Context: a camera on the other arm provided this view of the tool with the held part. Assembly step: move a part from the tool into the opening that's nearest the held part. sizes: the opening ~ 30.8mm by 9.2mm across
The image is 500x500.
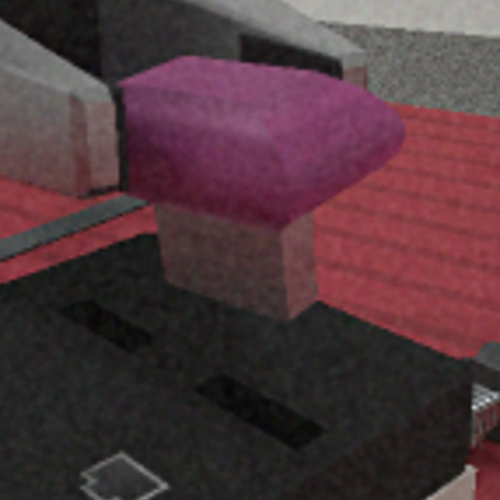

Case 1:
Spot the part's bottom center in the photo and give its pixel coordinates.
x=239, y=292
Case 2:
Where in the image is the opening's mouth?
x=257, y=408
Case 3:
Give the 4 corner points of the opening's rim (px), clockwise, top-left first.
x=189, y=388, x=223, y=372, x=330, y=430, x=296, y=450
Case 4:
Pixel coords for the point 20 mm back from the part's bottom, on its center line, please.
x=228, y=194
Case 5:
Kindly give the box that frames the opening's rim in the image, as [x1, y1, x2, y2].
[189, 372, 330, 450]
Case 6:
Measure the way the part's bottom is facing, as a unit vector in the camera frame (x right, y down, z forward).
[0.11, 0.85, 0.51]
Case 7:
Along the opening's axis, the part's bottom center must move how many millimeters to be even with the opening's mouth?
25 mm
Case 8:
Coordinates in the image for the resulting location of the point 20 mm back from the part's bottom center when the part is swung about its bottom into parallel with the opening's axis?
x=235, y=191
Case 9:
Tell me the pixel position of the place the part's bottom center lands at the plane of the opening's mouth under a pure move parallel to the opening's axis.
x=244, y=402
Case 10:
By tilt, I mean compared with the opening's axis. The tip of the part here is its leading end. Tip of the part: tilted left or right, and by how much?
Right by 4°
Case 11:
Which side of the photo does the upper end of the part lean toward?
The left.
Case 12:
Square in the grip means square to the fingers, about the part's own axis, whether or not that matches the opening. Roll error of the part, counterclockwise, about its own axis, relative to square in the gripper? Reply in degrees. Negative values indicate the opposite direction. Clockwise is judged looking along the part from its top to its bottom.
19
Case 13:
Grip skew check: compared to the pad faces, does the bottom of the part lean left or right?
Right
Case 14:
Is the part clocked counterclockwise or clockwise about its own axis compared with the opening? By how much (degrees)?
7° counterclockwise
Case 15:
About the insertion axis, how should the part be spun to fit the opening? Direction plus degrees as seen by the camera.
CW 7°
